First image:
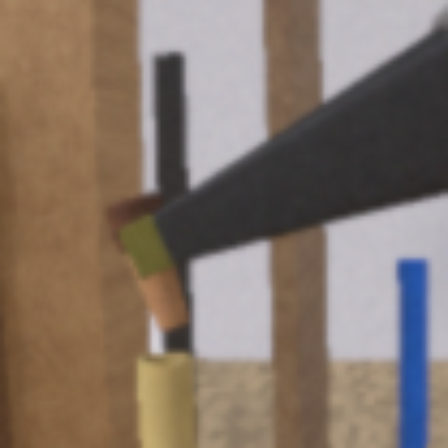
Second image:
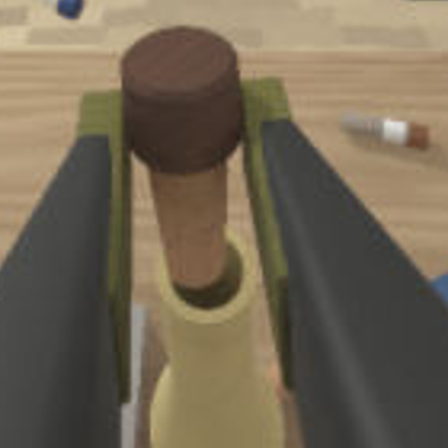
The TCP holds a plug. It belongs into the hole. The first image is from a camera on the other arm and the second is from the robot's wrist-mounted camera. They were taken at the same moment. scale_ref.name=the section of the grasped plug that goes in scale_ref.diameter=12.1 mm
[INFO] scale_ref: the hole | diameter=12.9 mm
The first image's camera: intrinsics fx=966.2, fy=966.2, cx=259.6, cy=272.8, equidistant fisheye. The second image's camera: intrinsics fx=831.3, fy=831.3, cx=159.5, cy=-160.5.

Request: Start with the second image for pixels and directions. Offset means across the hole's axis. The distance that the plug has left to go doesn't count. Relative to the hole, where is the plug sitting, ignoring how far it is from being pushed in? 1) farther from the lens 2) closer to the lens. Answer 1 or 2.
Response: 2

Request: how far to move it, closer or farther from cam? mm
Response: farther, 3.3 mm

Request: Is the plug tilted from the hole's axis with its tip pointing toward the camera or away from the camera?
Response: Toward

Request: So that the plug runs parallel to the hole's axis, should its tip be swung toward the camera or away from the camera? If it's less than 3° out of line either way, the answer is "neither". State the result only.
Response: Away
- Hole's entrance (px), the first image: (165, 358)
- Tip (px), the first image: (173, 325)
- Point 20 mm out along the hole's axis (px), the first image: (162, 292)
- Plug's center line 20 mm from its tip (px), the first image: (151, 260)
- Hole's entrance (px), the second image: (206, 269)
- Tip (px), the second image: (195, 261)
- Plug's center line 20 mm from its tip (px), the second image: (187, 163)
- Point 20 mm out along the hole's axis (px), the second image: (202, 210)
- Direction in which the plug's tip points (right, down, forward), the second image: [0.08, 0.92, 0.37]
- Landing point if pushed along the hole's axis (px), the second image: (198, 290)
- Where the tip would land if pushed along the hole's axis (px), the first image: (175, 359)
